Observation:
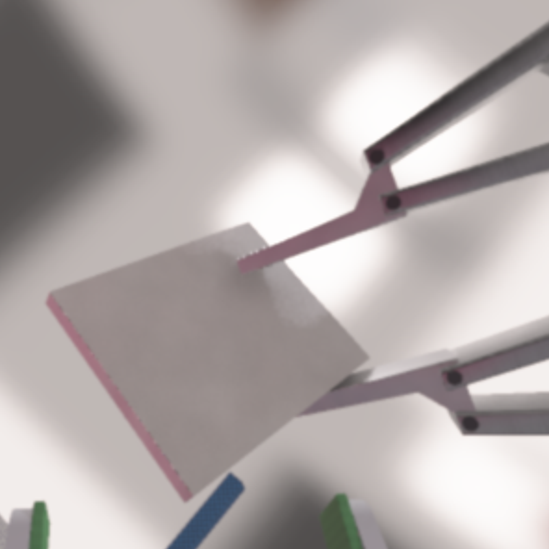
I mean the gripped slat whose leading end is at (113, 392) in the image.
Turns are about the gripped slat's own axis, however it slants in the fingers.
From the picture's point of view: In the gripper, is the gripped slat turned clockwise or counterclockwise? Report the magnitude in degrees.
Counterclockwise, 24°
